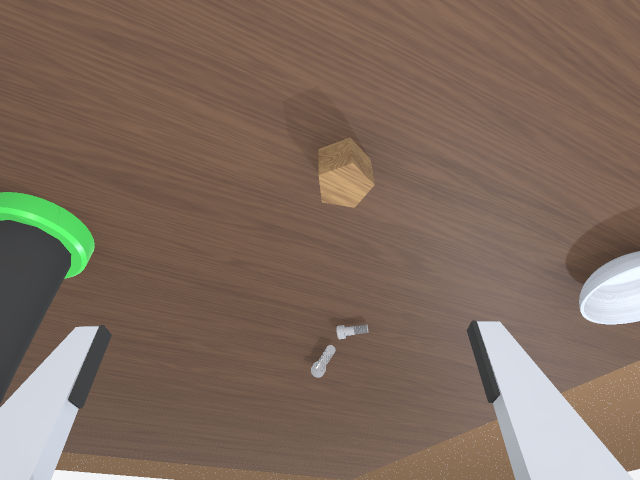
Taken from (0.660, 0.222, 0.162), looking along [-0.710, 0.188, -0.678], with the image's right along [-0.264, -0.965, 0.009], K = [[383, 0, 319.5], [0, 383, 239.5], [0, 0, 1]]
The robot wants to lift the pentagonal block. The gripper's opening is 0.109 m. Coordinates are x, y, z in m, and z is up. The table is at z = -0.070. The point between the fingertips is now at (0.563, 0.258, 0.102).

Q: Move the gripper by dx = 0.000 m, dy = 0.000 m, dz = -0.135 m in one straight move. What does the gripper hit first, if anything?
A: Nothing

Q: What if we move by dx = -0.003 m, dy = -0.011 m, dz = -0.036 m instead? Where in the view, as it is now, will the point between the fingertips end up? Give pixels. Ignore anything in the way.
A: (324, 239)

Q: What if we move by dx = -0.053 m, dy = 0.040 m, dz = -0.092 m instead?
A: (260, 240)
